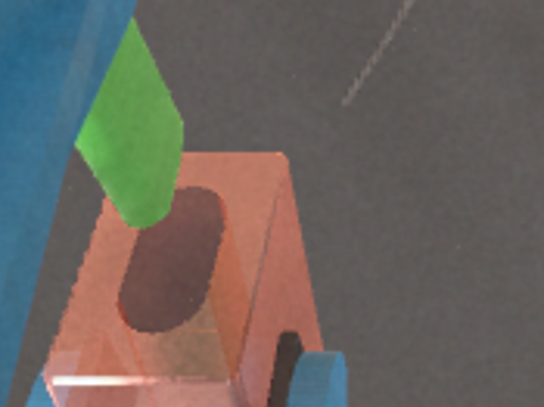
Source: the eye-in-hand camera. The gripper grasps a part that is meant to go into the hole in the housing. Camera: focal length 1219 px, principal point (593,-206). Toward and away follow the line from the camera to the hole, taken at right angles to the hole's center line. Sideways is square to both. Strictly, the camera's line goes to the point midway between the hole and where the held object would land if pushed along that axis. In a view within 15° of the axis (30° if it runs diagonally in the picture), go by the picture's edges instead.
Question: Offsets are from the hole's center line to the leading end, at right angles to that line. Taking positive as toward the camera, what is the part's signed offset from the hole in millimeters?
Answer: -6.1 mm
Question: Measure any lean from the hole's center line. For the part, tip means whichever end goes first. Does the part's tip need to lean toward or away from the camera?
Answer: It needs to lean toward the camera.
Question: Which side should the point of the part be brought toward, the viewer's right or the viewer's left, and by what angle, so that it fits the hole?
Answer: The viewer's left, 6°
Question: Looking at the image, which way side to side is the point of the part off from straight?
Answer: Right
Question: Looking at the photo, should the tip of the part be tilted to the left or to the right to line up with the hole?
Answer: To the left.
